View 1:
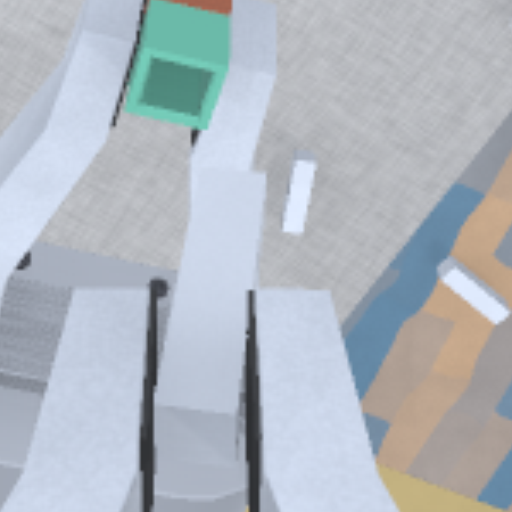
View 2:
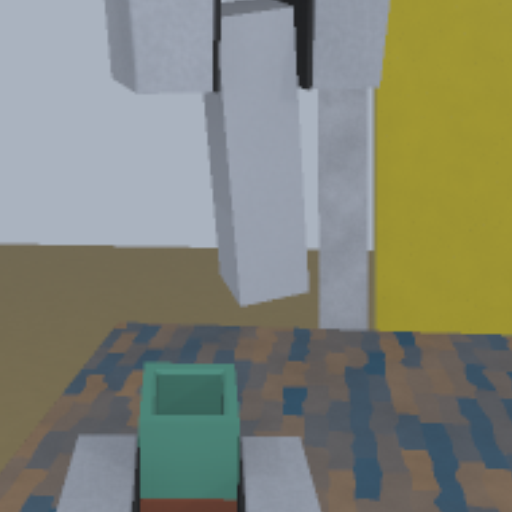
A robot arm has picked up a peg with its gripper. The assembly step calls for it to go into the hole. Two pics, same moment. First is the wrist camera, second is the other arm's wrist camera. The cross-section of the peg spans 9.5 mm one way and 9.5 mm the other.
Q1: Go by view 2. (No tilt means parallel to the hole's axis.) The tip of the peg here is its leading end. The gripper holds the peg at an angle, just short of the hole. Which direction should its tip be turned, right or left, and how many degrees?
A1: Left, 6 degrees

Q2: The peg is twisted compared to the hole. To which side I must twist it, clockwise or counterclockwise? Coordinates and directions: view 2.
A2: Clockwise

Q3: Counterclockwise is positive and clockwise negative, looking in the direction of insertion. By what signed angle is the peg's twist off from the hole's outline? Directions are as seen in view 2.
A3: +14°

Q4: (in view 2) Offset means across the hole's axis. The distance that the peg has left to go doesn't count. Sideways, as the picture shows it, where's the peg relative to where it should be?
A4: Too far right

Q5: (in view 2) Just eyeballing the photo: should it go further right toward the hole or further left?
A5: It should go further left.

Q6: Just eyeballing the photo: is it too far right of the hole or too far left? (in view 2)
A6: It's too far right.
